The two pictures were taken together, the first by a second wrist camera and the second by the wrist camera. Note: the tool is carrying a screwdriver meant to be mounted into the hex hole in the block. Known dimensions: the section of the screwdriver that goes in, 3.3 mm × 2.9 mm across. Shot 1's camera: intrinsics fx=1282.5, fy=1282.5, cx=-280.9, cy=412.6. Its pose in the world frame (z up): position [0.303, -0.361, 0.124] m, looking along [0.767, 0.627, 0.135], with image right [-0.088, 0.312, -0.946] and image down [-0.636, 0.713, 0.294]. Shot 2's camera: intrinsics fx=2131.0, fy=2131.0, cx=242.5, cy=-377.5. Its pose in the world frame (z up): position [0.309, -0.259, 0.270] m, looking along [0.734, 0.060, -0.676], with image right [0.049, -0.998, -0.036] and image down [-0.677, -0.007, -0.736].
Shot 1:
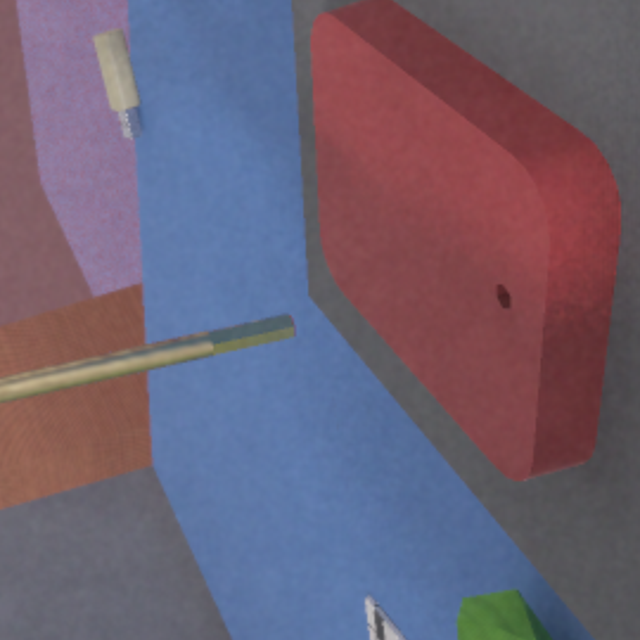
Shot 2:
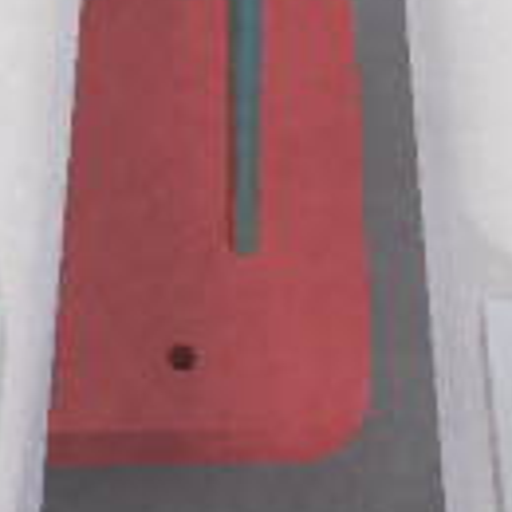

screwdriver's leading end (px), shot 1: [291, 325]
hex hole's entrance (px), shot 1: [503, 297]
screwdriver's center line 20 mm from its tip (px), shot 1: [128, 361]
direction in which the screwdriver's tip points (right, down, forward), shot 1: [0.96, -0.22, -0.17]
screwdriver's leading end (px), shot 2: [243, 245]
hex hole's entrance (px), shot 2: [182, 357]
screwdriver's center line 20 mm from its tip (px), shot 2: [243, 120]
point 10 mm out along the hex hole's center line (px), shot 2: [177, 311]
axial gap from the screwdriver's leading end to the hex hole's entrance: 27.5 mm
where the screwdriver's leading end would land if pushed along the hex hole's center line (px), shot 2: [252, 377]
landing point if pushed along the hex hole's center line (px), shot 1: [518, 256]

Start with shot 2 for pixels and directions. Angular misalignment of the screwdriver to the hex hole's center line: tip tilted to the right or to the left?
left

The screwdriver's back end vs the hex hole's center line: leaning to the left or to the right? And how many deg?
2 deg right

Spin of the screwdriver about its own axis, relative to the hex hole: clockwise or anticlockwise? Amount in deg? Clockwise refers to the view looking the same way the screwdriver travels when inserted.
Hard to tell from this view: probably between 14 deg clockwise and 15 deg anticlockwise. A closer look or another angle would help.

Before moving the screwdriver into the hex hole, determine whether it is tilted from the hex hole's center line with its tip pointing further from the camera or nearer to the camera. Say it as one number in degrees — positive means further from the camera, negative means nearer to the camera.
-4

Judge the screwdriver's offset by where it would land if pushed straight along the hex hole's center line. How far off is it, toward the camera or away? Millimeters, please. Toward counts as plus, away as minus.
+3.3 mm

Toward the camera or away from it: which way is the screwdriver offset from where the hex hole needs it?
Toward

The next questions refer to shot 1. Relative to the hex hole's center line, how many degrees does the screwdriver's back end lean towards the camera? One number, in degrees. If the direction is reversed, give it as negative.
-2

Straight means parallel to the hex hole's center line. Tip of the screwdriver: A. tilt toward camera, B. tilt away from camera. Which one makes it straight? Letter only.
B

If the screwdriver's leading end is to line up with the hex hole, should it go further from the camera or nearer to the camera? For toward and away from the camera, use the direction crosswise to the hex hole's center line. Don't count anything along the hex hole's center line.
further

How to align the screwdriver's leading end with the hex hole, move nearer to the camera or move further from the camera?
further
